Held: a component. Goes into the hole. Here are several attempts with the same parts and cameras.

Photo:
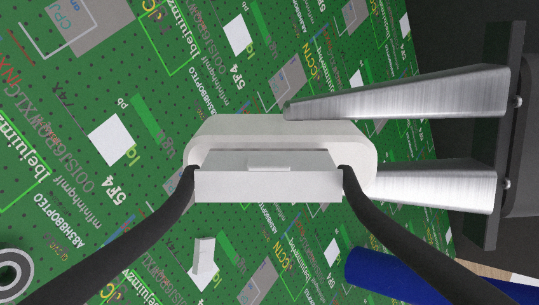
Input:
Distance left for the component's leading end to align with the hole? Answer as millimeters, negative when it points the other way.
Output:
0
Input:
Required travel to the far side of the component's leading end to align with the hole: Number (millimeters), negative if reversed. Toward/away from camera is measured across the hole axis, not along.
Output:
0
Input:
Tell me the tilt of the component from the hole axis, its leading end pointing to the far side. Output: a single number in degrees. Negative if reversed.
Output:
0
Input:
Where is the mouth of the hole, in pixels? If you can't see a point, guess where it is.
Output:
[268, 161]

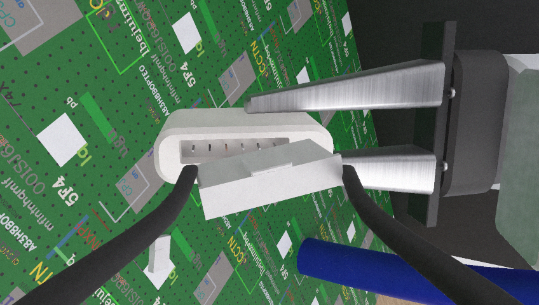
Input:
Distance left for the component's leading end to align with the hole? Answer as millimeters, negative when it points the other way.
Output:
6
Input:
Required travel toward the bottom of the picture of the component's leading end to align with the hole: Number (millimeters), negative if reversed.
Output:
0
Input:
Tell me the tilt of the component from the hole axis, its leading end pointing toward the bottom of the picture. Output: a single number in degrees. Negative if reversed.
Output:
0
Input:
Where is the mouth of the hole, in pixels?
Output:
[235, 150]
